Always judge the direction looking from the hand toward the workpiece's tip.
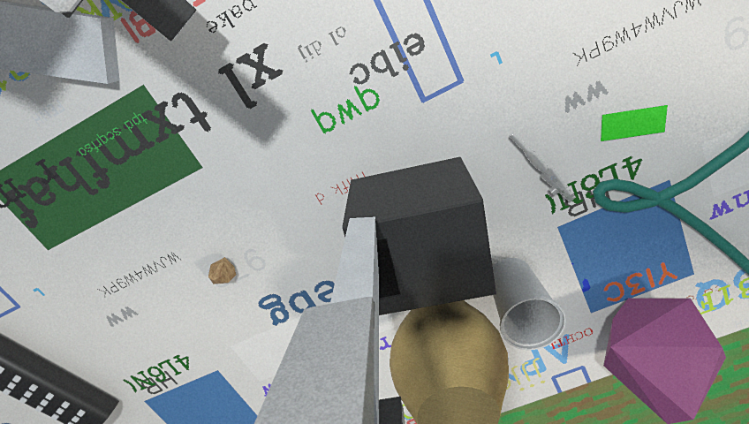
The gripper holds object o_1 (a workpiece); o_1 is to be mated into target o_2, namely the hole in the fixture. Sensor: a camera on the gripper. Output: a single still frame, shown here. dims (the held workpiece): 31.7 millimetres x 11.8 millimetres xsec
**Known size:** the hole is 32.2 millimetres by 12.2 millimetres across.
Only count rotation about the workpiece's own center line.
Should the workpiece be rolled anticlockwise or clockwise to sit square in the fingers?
anticlockwise
